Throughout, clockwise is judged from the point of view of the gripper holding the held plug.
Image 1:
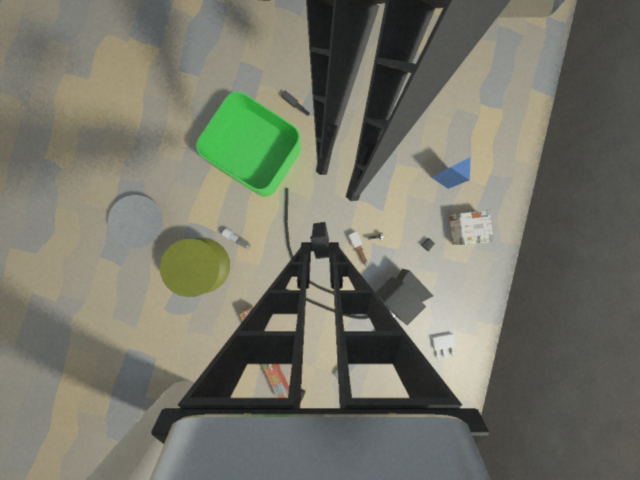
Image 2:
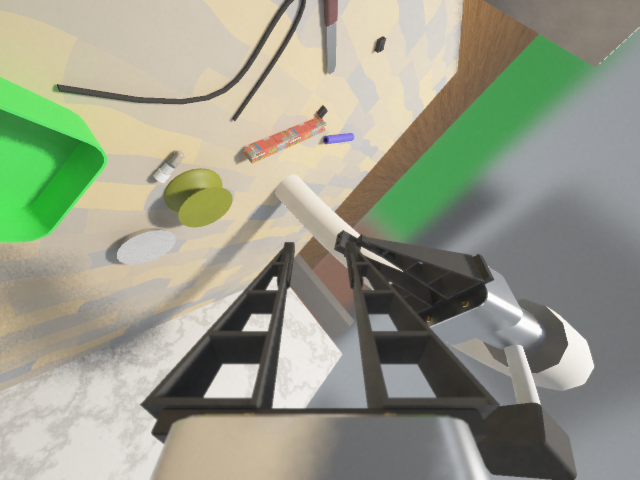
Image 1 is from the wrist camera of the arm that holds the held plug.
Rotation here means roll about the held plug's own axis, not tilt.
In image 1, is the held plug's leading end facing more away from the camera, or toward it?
Away
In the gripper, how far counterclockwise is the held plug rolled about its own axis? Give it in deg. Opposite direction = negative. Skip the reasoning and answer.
10.9
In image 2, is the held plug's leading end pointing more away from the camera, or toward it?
Toward
